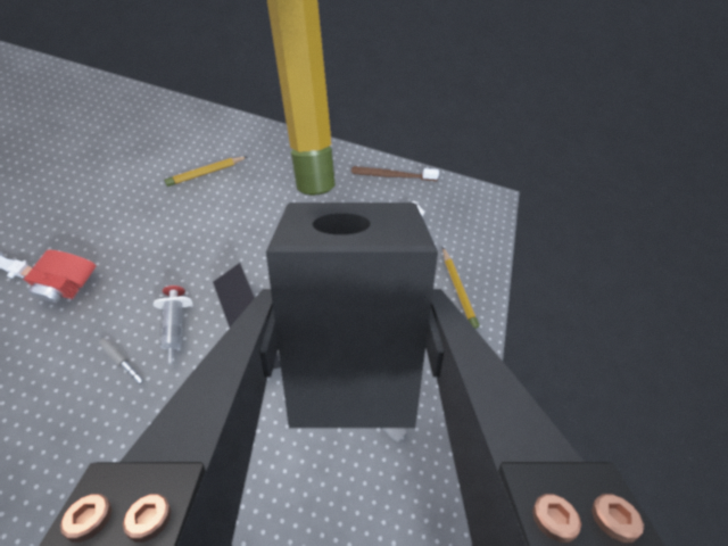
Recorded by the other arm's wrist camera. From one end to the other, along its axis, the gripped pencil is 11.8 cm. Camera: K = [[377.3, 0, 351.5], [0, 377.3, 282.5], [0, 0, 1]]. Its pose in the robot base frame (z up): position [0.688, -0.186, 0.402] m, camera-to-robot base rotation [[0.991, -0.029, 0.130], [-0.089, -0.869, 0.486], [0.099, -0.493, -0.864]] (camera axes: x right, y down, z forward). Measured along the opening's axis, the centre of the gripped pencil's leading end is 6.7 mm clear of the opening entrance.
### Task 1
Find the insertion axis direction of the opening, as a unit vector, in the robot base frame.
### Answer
[0.04, -0.50, -0.86]
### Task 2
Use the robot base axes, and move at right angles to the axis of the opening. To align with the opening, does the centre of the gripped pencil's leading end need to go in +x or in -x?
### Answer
+x
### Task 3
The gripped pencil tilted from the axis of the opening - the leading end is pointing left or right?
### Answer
right
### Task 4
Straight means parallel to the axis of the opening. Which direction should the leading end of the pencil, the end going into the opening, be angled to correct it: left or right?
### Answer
left
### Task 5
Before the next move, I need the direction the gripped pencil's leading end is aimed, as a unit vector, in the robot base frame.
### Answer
[0.12, -0.46, -0.88]
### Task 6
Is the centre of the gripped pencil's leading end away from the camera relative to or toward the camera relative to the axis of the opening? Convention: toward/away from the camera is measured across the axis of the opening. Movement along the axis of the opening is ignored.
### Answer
away
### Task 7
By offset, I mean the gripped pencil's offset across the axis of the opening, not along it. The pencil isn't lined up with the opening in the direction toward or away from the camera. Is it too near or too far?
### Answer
Too far
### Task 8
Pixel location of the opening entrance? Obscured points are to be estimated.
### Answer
(341, 223)
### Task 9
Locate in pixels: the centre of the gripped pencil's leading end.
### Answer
(316, 189)
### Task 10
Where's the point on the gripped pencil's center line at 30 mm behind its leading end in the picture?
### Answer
(300, 67)
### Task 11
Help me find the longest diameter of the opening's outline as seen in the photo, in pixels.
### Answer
58 px
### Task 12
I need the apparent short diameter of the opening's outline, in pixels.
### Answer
22 px
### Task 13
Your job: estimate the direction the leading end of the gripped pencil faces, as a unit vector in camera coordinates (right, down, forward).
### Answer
[0.07, 0.83, 0.56]
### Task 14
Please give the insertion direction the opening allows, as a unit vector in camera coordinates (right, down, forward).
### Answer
[0.00, 0.86, 0.51]
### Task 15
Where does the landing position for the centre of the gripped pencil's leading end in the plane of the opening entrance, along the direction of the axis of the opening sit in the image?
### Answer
(317, 212)
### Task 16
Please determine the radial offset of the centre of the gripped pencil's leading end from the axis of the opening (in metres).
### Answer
0.011 m
